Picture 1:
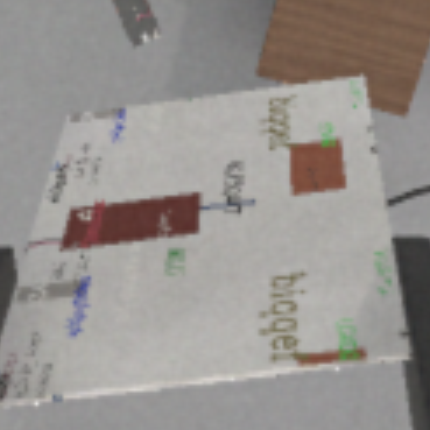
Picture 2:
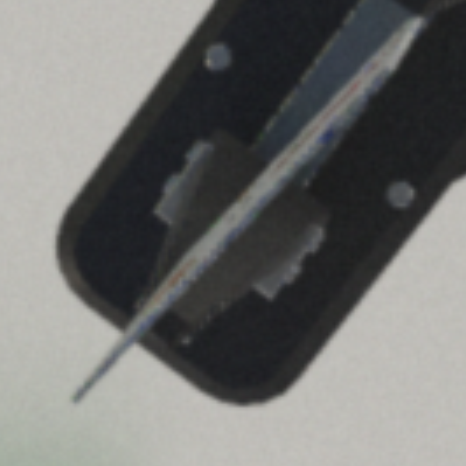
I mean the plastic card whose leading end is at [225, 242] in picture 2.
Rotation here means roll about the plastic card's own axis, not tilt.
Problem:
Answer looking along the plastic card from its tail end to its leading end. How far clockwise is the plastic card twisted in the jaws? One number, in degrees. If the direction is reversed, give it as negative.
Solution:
-7
